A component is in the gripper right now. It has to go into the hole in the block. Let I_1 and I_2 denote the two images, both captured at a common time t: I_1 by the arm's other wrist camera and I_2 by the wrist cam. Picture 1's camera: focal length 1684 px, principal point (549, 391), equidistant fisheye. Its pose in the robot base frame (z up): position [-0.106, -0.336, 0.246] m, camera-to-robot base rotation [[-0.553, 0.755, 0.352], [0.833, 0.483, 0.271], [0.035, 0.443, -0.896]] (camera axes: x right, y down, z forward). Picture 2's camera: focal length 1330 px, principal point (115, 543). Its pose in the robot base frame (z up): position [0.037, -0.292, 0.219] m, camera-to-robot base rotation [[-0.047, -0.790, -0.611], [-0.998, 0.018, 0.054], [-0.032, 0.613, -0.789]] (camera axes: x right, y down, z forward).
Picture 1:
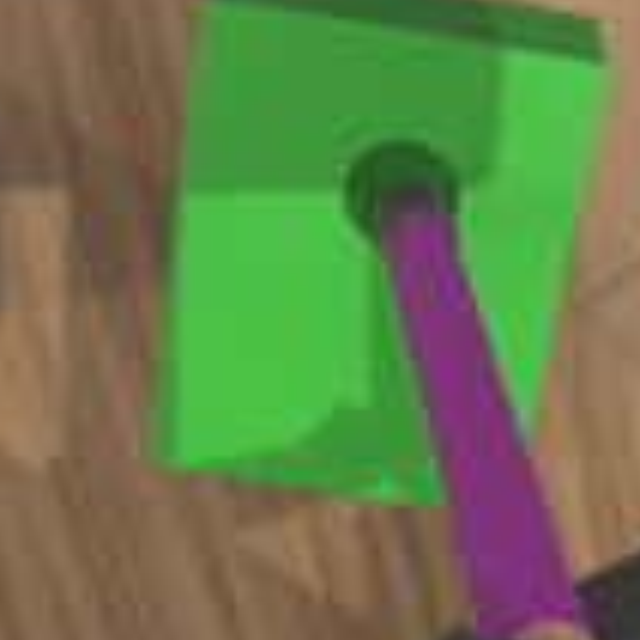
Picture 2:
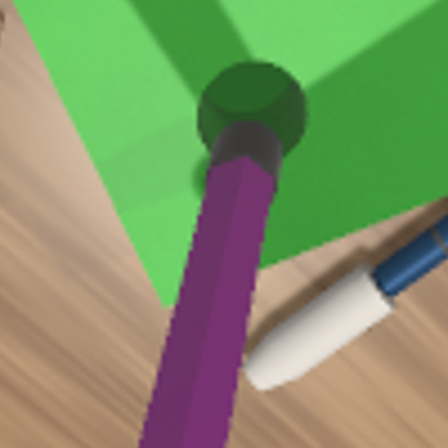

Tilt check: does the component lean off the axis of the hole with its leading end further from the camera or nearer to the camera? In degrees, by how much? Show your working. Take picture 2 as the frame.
If it were straight, the component would be seen about 22° from end-on
It's seen about 25° from end-on
Its tail end leans 25 - 22 = 3° further from the camera, so its leading end points nearer to the camera
=> 3° nearer
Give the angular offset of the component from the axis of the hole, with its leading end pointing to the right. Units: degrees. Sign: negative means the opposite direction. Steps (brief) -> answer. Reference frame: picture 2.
Leading end at (248, 151)
50 mm back along its center line: (206, 343)
If it were straight, that would be at (269, 321)
The difference has a component of 65.8 px to the left
At about 8.95 px/mm, that's 65.8 / 8.95 = 7.4 mm
Its tail end leans asin(7.4 / 50) = 9° that way, so its leading end points to the right
=> 9
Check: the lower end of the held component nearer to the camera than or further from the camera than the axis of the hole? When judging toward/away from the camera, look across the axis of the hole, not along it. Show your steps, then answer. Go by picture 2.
Picture 2: leading end at (248, 151), hole at (252, 116)
Picture 1: leading end at (411, 212), hole at (401, 196)
Let g be the gap along the axis, d the offset away from picture 2's camera, and s the offset to the right in picture 2
s ≈ -1.2 mm
In picture 2 it looks 4.5 mm out along the axis: 0.35 g + 0.94 d + 0.01 s = 4.5
In picture 1 it looks 1.9 mm out along the axis: 0.34 g - 0.9 d - 0.26 s = 1.9
Solving: g = 8.8 mm, d = 1.5 mm
=> further
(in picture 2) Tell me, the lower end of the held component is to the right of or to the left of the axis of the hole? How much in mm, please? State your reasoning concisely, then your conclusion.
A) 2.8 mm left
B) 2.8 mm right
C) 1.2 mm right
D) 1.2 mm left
Leading end at (248, 151), hole at (252, 116)
Gap along the axis ≈ 8.7 mm
Pushed straight in, it lands at (245, 128)
Its miss has a component of 8.4 px to the left
Scale that way ≈ 6.93 px/mm
Offset = 8.4 / 6.93 = 1.2 mm
=> D
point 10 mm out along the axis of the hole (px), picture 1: (398, 222)
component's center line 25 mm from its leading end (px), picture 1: (434, 290)
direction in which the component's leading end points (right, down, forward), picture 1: [-0.18, -0.46, 0.87]
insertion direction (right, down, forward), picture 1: [-0.03, -0.44, 0.90]
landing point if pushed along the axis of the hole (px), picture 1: (414, 190)
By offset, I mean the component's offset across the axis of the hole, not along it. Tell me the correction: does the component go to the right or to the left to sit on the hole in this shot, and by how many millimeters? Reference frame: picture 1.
To the left, 1.6 millimeters
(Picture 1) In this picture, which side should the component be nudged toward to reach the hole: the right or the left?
It should be nudged toward the left.
